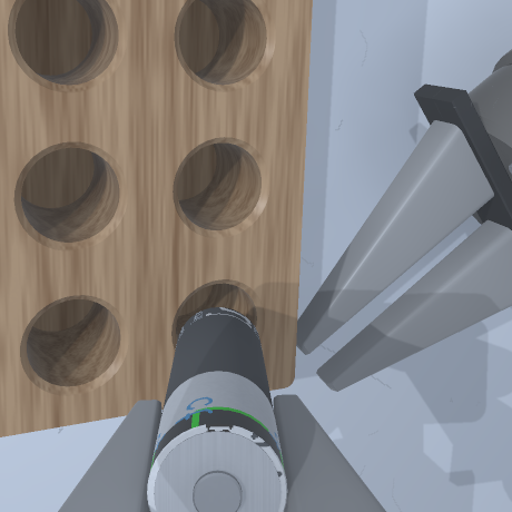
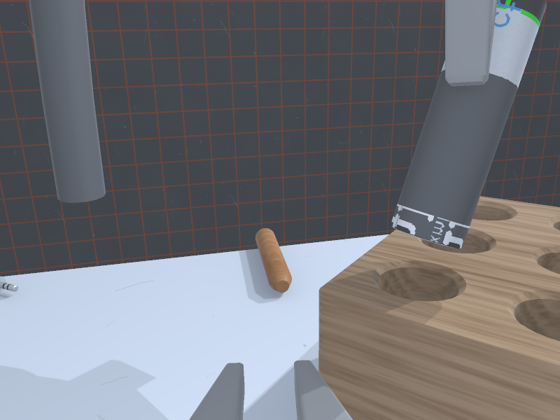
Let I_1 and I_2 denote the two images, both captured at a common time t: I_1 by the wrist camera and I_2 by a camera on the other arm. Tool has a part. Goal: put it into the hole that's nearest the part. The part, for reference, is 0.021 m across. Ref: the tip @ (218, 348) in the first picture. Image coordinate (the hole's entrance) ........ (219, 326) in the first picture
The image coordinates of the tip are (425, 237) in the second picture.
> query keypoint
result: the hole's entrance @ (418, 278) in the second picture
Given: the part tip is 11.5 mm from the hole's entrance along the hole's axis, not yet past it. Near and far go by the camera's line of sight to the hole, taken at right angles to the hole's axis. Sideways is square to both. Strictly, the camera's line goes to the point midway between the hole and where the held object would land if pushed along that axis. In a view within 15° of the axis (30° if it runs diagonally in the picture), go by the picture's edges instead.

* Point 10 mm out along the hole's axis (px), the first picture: (233, 342)
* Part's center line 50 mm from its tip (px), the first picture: (218, 435)
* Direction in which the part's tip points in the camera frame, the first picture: [-0.02, -0.07, 1.00]
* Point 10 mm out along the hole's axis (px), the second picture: (420, 247)
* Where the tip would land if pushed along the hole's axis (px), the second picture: (422, 273)
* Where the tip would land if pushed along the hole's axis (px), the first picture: (203, 330)

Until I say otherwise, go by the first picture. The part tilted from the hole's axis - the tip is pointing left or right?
Right

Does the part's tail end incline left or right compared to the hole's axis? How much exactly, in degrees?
Left, 11 degrees

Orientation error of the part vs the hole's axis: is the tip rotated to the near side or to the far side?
Far side

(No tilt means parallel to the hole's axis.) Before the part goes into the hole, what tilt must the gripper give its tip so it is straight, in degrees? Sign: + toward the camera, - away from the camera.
+19°

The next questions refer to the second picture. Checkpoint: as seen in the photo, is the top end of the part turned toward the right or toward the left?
right

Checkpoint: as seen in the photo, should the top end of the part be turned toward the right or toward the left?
left
